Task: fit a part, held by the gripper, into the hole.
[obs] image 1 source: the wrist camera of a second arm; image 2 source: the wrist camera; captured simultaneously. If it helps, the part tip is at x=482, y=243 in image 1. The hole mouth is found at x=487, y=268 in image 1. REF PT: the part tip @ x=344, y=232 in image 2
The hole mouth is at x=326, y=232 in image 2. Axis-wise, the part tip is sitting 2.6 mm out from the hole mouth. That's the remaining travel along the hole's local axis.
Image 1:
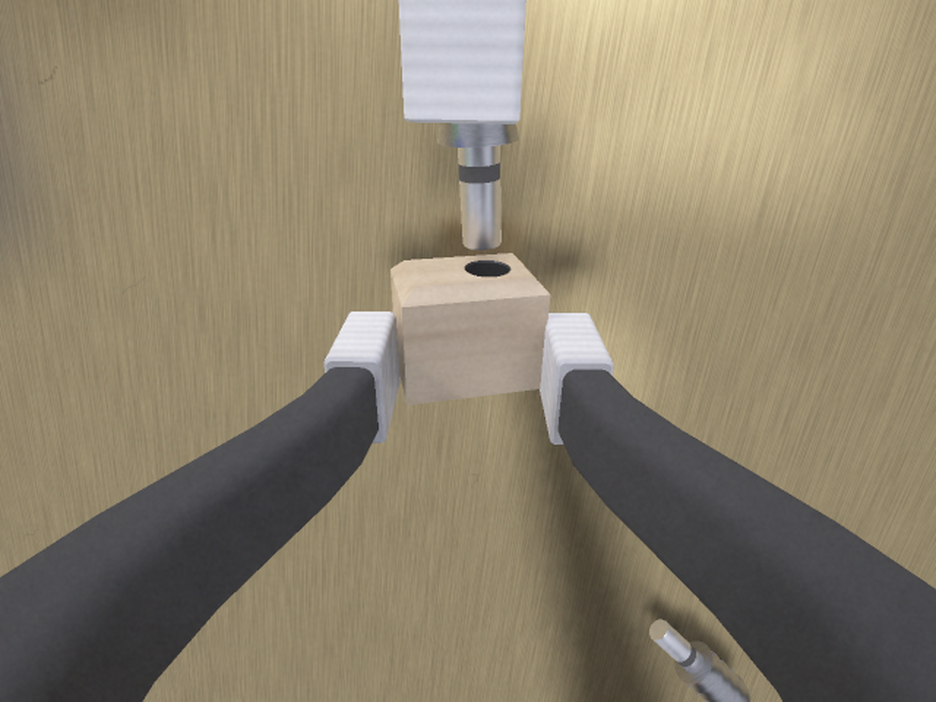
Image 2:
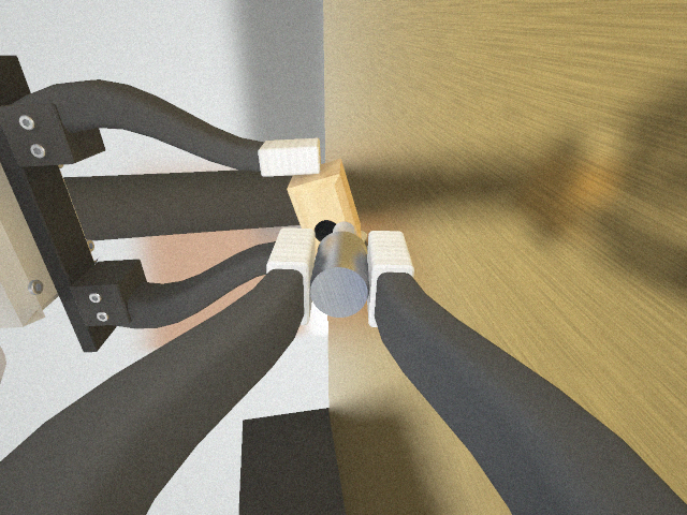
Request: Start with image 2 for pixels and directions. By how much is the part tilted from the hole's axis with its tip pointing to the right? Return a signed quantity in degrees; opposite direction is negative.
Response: 1
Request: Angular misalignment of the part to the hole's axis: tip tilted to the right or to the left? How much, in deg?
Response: 1° right
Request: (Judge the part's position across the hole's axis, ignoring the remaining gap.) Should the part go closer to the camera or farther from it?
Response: Farther
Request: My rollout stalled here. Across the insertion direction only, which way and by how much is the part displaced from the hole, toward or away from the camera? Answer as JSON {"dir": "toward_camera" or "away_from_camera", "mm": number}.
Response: {"dir": "toward_camera", "mm": 1.6}
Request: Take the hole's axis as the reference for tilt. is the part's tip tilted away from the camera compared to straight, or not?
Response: yes
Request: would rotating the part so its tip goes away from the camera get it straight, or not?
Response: no
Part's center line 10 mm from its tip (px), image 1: x=480, y=188
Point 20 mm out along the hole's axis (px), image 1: x=491, y=148
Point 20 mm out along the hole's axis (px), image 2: x=323, y=261
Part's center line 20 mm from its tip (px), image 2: x=342, y=258
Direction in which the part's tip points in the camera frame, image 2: [0.03, -0.41, 0.91]
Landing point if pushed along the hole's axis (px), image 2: x=344, y=228
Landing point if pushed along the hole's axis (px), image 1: x=481, y=257
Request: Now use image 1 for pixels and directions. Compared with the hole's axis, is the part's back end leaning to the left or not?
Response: Yes
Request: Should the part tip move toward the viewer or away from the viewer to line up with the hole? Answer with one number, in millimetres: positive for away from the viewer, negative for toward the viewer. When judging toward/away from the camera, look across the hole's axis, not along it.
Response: -5.6
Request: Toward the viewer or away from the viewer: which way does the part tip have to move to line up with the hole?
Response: Toward
